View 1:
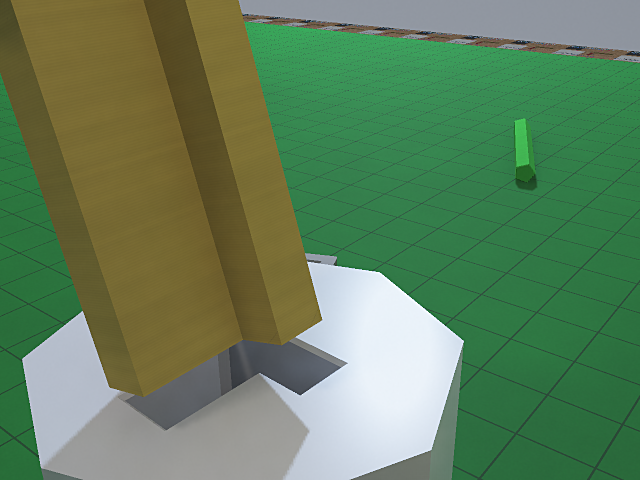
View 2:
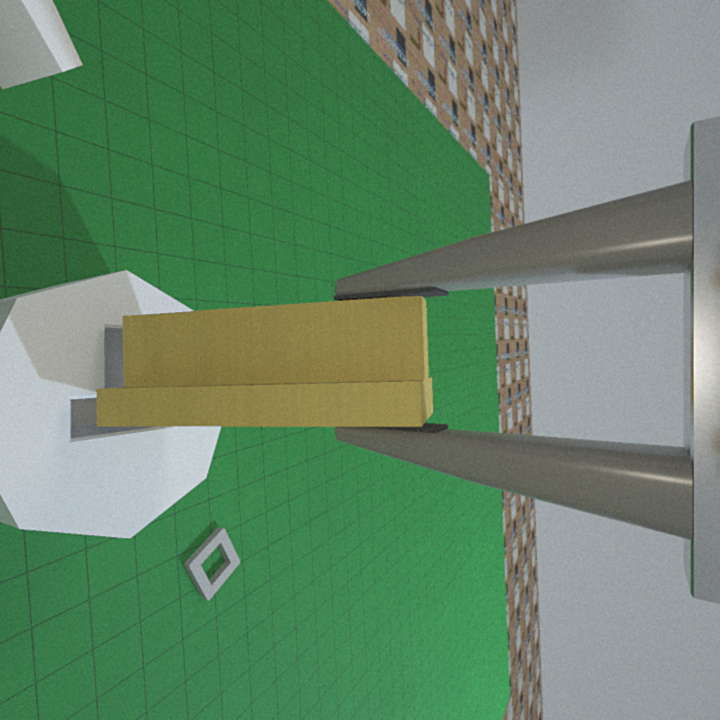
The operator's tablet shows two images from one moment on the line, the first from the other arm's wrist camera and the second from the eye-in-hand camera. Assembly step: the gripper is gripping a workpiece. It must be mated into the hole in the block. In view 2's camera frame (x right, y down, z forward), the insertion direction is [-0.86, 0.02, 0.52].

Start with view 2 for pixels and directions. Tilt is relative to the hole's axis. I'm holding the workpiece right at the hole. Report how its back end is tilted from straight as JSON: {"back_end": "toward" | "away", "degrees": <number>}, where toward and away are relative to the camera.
{"back_end": "away", "degrees": 17}
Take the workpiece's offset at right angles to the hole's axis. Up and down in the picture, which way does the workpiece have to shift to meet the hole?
Down
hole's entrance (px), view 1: (217, 368)
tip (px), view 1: (200, 350)
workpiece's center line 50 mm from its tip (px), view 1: (125, 104)
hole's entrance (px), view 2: (126, 379)
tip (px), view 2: (136, 368)
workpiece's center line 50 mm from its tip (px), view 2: (268, 363)
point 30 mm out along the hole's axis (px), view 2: (180, 379)
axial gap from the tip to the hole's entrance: 6.6 mm
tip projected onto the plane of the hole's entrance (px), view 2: (125, 368)
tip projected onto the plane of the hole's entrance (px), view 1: (203, 377)
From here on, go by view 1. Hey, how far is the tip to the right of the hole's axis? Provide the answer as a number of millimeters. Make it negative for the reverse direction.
-3.0
